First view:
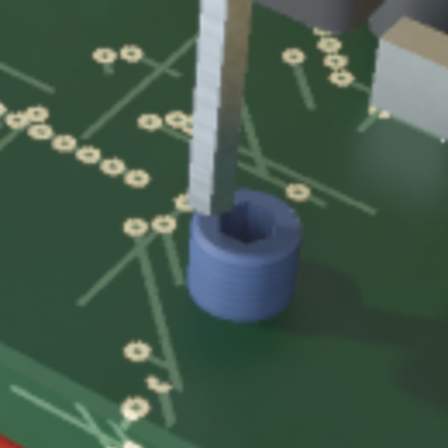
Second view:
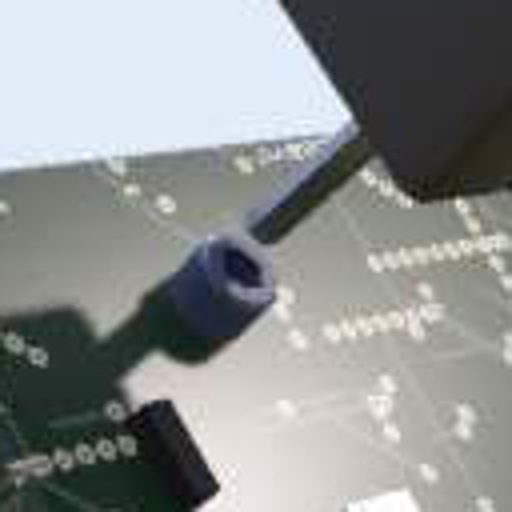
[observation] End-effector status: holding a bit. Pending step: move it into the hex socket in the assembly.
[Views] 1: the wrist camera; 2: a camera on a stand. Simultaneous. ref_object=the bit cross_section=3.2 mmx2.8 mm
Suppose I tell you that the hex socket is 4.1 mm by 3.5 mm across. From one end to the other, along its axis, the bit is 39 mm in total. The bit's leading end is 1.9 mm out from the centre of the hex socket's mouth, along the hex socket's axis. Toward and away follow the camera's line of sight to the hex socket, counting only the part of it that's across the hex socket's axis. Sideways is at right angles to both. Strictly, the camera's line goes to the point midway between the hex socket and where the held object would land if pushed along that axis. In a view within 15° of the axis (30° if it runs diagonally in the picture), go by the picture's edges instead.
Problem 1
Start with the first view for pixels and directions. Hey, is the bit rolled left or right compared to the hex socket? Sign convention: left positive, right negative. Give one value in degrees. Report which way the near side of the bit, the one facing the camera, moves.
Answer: 0

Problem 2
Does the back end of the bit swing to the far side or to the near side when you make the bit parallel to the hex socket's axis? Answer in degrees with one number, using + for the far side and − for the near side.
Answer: -3

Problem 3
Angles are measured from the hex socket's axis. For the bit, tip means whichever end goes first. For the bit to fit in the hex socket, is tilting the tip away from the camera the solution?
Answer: Yes

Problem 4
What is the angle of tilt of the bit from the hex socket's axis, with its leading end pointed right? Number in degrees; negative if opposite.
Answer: 0

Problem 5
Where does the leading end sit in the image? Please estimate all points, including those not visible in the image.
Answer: (210, 202)

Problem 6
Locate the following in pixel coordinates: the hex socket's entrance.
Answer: (247, 222)

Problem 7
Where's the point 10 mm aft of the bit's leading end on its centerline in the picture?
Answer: (222, 53)

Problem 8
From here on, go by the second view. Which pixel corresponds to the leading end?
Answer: (259, 230)

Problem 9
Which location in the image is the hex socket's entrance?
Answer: (242, 268)

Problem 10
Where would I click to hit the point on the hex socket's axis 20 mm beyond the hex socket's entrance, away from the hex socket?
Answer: (402, 109)

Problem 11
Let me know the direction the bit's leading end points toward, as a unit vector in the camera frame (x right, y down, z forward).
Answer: [-0.65, 0.51, 0.56]

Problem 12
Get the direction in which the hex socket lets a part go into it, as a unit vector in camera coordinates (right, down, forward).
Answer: [-0.62, 0.54, 0.57]

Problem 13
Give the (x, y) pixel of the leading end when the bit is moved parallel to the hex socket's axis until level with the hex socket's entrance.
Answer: (245, 245)

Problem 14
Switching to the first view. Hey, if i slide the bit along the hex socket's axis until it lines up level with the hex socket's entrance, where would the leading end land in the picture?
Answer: (208, 228)

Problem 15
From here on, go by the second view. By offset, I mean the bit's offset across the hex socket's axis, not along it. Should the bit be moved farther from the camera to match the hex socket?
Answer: No

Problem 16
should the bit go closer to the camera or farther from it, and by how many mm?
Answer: closer to the camera, 2.2 mm

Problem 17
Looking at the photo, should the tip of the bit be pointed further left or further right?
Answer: It should be pointed further right.

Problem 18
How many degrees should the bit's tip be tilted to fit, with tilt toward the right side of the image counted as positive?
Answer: 3°
